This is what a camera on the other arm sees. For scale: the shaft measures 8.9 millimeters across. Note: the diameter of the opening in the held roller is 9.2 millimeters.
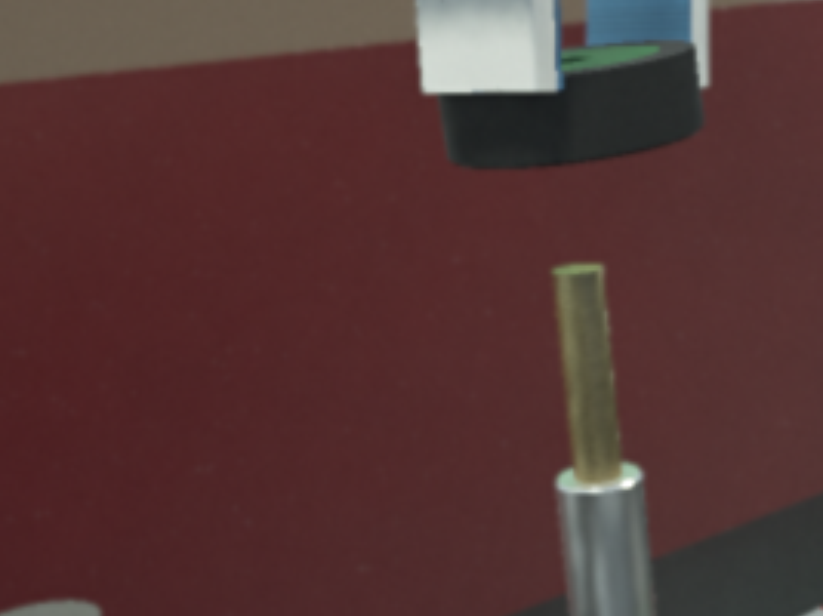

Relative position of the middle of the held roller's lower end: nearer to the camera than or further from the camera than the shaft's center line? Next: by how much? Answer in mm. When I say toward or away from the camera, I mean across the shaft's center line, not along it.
Unclear from this view: somewhere between 8 mm nearer and 5 mm further. A closer look or another angle would help.
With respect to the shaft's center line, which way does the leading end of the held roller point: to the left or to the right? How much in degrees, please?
right, 2 degrees
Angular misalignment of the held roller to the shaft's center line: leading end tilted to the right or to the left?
right
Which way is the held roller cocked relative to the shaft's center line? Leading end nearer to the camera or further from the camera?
further
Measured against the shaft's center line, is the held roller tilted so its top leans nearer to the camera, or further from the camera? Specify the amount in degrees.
nearer, 3 degrees
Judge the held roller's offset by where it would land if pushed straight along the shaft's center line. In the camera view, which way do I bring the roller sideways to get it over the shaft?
To the left
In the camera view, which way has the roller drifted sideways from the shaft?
To the right
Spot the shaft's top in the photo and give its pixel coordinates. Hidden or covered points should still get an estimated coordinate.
(577, 269)
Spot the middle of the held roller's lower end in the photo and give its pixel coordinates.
(577, 142)
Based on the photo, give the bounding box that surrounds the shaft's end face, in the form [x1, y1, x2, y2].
[552, 264, 601, 274]
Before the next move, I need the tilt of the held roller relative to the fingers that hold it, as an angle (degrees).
9 degrees
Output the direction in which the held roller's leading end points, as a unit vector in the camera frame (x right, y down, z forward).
[0.12, 0.97, 0.21]
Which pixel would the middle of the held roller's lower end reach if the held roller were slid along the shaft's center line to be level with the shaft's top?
(590, 270)
